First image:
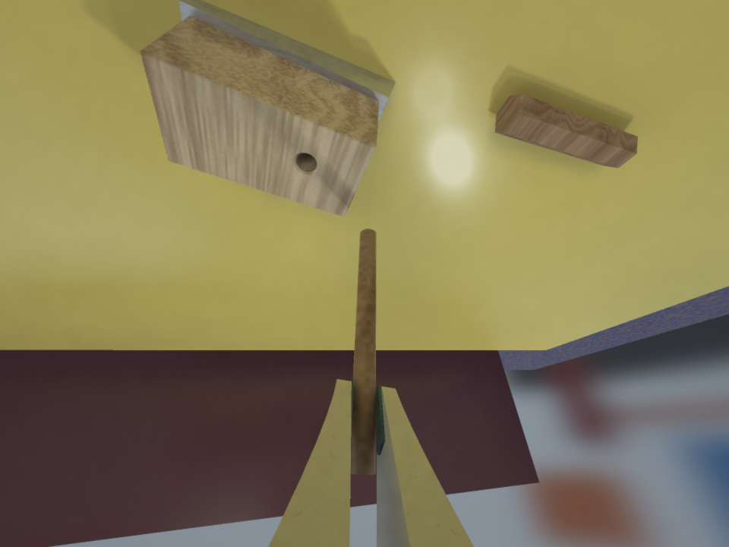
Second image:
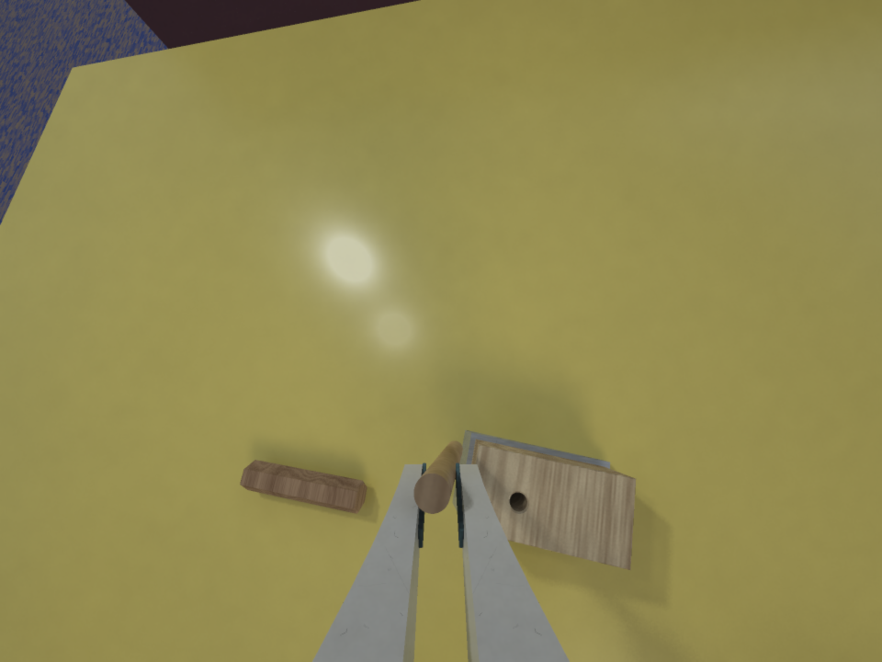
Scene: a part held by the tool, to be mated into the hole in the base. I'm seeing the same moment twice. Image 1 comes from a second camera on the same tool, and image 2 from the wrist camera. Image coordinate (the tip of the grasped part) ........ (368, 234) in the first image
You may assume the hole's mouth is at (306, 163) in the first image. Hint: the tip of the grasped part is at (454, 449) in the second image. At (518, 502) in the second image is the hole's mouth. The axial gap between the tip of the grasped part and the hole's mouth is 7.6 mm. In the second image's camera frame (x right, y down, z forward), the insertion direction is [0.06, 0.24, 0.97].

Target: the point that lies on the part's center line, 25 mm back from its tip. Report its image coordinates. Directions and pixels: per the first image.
(366, 292)
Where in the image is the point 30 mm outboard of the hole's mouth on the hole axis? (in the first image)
(285, 233)
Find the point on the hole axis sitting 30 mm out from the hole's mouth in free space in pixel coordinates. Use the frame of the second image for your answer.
(536, 529)
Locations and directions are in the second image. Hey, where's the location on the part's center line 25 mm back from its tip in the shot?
(450, 457)
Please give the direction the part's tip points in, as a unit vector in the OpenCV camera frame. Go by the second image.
[0.09, 0.25, 0.96]
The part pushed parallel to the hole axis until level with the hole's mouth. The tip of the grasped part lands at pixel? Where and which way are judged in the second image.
(455, 447)
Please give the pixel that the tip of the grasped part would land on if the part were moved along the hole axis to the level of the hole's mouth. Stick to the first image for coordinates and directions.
(369, 220)
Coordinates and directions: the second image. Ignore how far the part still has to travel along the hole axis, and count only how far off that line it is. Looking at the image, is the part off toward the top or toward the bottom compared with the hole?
It's off toward the top of the image.
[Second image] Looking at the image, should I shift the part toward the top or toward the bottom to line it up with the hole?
Shift it toward the bottom of the image.
